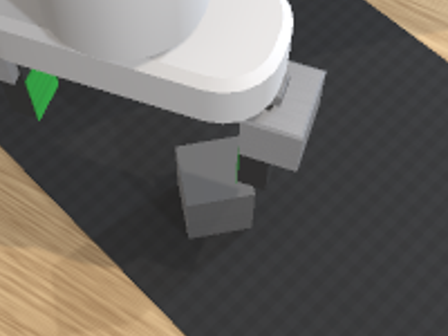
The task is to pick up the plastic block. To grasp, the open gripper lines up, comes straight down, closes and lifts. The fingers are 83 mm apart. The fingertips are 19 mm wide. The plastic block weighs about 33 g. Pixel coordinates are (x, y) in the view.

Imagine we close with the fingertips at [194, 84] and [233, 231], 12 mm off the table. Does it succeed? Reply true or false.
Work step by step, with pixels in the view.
Way in: clear.
The fingers overlap it by 26 mm from their tips.
Width at the pads: 30 mm
Once gripped, the pads press on it head-on.
Weight: about 33 g
Center of mass: [214, 188], 4 mm horizontally from the middle of where it's gripped
The pads can hold that.
Answer: true
